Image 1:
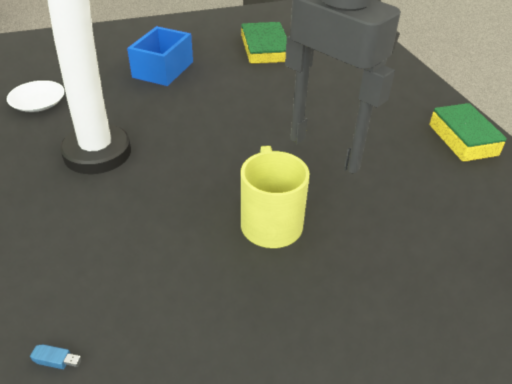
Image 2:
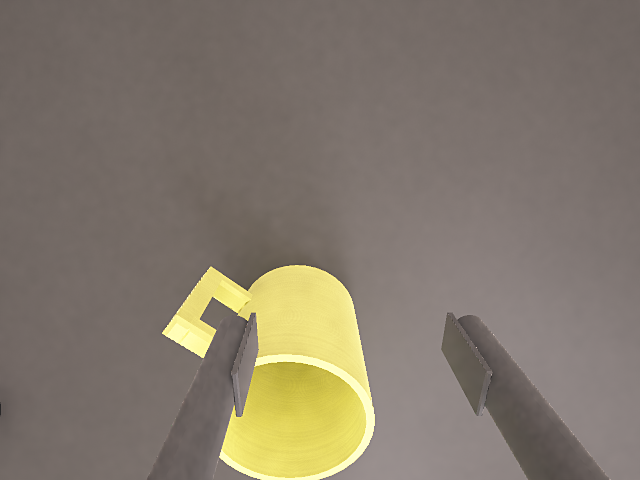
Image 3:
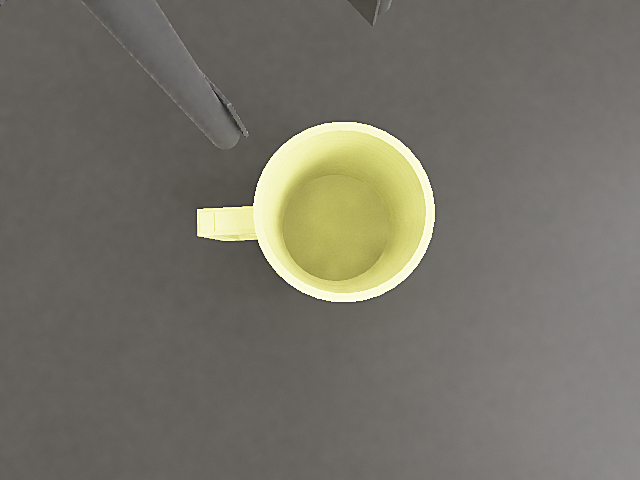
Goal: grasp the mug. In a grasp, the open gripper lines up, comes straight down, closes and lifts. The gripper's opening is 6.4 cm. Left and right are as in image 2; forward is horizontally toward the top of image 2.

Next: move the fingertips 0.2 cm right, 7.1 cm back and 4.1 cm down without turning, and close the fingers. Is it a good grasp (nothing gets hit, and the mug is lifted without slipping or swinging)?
Yes.

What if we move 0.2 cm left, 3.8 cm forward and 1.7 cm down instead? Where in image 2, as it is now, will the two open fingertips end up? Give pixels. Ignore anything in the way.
(252, 209) and (435, 209)

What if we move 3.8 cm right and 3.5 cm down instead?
(357, 282) and (501, 282)
